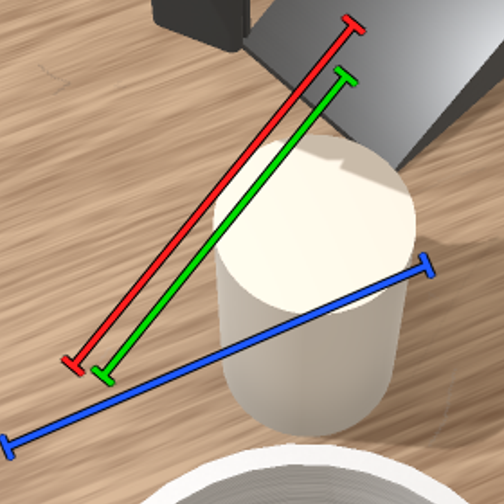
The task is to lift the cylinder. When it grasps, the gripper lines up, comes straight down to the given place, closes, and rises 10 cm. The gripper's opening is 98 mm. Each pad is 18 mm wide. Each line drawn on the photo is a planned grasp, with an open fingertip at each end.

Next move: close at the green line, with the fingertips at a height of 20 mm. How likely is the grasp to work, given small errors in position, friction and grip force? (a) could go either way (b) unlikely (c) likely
b
